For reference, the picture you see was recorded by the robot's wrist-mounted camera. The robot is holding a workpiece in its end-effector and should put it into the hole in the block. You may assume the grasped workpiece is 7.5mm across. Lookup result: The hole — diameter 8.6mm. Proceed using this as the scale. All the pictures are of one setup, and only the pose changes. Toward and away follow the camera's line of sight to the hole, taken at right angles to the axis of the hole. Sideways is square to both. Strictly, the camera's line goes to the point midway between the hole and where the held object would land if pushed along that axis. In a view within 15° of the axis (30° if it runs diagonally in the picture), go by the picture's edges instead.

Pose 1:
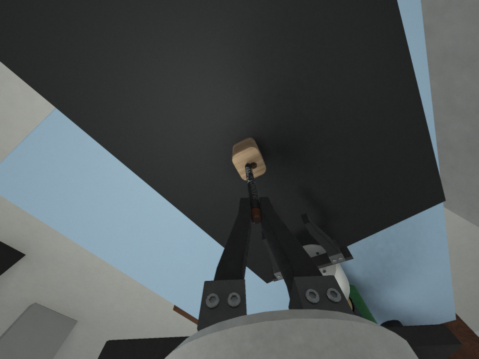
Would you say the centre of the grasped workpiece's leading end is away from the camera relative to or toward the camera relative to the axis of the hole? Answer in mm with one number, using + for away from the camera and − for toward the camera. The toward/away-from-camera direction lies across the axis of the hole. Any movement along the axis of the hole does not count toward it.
-5.9
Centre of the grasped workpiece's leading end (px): x=247, y=162
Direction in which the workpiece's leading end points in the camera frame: [-0.03, -0.47, 0.88]

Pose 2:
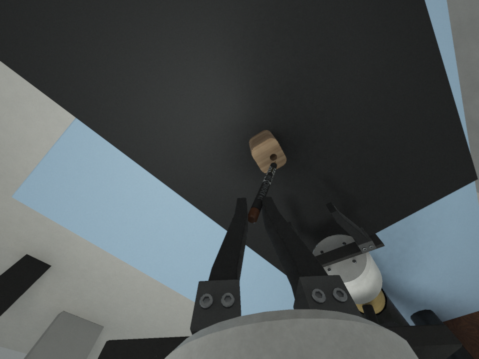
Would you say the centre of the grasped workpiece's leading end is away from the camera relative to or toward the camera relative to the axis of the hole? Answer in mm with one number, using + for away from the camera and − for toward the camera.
3.1
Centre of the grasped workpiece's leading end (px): x=275, y=161
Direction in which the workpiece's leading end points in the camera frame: [0.33, -0.47, 0.82]

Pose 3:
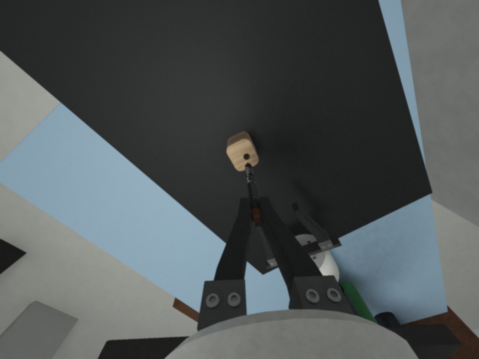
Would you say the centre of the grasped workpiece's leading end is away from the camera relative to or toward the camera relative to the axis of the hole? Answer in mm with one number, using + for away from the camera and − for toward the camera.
0.0
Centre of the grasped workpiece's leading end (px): x=247, y=162
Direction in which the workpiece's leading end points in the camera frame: [-0.03, -0.47, 0.88]

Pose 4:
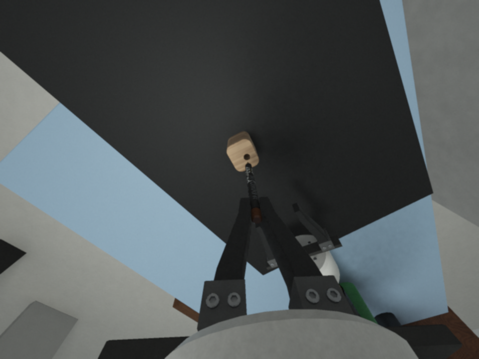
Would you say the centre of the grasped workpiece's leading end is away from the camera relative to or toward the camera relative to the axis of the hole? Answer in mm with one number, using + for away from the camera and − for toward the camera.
0.0
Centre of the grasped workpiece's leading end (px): x=247, y=162
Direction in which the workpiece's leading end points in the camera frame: [-0.03, -0.47, 0.88]

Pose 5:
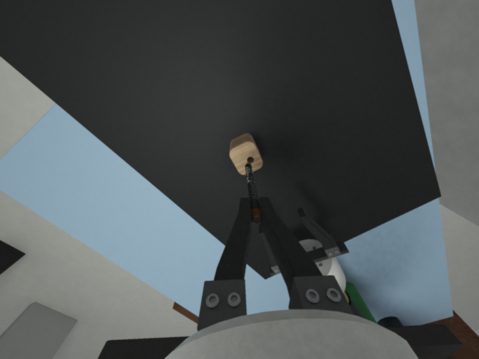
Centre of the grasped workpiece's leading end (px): x=247, y=162
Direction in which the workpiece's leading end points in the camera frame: [-0.03, -0.47, 0.88]
